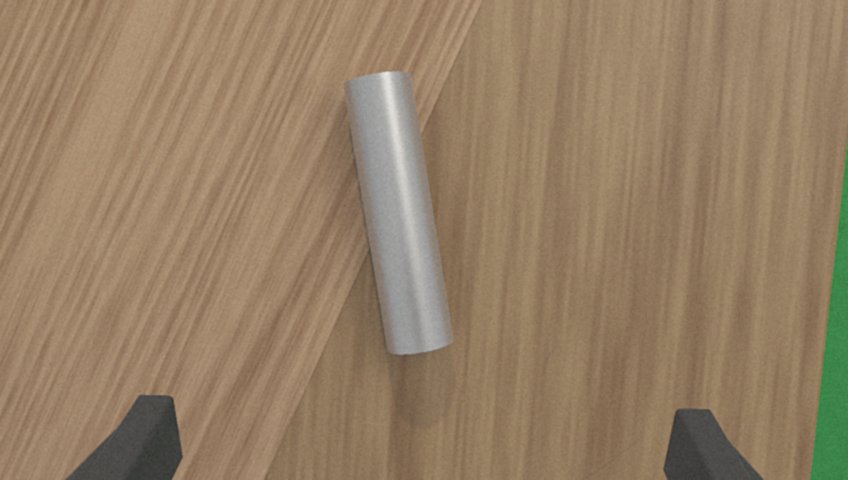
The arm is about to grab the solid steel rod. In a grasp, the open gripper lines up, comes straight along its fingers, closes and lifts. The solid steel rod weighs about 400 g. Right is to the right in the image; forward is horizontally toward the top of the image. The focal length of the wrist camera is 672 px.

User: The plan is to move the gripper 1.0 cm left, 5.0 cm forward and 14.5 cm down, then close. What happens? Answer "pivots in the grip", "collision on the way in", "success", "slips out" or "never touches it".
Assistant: success

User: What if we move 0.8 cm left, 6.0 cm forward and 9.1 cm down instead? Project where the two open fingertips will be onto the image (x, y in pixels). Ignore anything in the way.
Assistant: (260, 122) and (537, 128)
